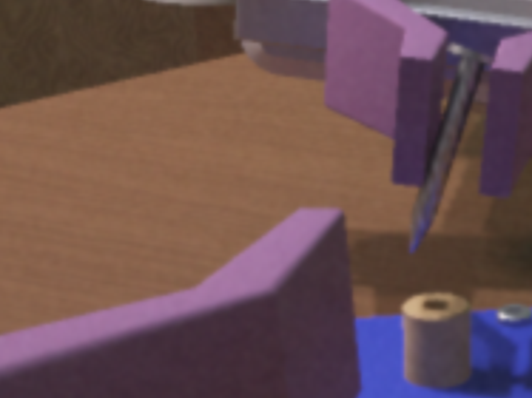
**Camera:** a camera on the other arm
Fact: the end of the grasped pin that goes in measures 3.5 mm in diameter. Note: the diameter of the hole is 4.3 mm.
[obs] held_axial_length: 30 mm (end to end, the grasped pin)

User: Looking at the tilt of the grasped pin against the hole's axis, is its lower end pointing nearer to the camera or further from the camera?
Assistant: Nearer
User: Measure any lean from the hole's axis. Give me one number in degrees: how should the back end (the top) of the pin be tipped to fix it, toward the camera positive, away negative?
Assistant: +10.0°
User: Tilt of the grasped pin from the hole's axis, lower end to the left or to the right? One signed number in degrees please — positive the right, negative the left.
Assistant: -18.1
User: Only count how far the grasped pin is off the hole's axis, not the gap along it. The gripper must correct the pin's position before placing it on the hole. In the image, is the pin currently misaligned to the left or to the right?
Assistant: To the left
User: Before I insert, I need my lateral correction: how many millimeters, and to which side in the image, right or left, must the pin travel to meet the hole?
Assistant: 3.5 mm, right
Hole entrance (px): (436, 304)
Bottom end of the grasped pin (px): (411, 252)
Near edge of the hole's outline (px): (437, 310)
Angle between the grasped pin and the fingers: 75.2°
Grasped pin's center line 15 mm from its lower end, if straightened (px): (409, 150)
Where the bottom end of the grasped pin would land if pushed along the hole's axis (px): (412, 304)
